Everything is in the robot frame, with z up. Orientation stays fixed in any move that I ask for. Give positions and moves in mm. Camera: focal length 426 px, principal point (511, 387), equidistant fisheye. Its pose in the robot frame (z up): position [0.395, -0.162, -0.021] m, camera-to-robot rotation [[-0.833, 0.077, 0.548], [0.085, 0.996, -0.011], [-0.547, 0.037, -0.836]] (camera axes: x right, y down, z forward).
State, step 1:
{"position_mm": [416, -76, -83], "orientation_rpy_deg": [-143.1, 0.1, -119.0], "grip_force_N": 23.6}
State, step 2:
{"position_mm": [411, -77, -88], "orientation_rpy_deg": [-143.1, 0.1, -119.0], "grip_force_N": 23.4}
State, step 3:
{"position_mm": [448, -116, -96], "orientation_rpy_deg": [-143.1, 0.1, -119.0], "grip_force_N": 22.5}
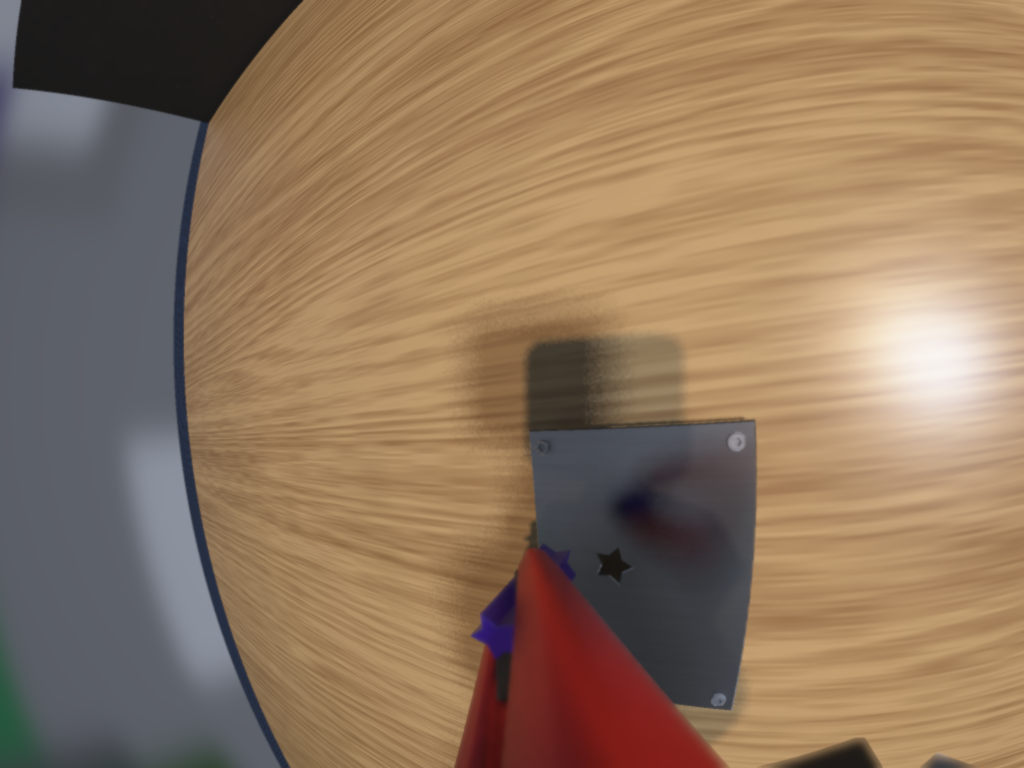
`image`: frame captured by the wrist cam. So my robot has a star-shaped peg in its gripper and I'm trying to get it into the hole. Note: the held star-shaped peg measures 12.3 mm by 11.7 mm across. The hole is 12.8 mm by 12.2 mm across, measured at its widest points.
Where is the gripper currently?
[448, -116, -96]

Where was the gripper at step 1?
[416, -76, -83]

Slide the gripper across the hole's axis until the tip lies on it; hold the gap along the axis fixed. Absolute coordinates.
[442, -105, -96]

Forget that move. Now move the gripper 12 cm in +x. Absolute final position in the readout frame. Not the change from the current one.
[568, -116, -96]
